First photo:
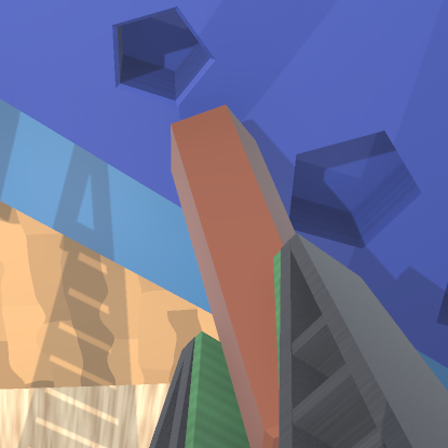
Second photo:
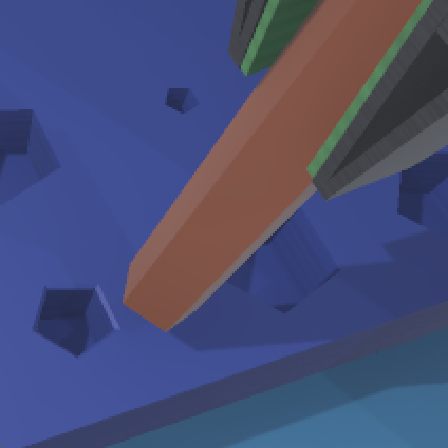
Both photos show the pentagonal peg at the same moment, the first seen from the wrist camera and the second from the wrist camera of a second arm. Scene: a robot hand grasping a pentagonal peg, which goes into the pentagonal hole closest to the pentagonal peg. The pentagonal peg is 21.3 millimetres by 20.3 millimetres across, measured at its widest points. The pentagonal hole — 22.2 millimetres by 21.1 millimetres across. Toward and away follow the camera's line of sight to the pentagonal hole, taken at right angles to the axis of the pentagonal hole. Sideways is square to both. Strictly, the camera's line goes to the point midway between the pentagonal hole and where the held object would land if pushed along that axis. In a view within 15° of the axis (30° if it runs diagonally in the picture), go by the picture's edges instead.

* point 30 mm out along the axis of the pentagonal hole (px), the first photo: (159, 119)
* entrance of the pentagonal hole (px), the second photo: (74, 316)
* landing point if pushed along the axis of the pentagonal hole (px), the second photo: (144, 316)
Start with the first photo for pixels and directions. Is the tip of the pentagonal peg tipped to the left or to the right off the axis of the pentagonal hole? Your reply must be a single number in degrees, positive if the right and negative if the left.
-9
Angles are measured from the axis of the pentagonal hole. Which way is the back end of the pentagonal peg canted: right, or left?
It's canted right.
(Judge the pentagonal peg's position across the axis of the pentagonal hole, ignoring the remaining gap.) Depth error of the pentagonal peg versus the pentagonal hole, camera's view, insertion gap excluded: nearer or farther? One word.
farther
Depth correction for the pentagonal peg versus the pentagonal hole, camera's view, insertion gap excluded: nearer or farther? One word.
nearer
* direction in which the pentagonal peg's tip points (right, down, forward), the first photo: [-0.26, -0.68, 0.68]
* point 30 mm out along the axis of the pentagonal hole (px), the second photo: (100, 251)
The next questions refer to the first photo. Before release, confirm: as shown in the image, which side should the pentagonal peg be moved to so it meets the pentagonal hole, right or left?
Left
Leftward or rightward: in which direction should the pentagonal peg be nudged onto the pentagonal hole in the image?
Leftward
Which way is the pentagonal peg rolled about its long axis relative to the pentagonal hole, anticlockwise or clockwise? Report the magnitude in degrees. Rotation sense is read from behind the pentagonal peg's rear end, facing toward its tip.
1 deg anticlockwise
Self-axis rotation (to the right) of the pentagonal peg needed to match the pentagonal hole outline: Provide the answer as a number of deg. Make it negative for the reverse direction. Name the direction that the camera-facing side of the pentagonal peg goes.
1
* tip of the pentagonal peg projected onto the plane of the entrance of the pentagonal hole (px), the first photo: (206, 121)
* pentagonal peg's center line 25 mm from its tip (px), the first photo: (232, 209)
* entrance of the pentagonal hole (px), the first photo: (159, 58)
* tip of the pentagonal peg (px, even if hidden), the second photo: (156, 297)
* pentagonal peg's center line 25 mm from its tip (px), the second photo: (212, 232)
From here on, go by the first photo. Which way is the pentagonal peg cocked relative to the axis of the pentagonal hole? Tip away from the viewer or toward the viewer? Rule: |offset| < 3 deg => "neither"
toward
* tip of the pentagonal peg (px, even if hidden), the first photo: (208, 141)
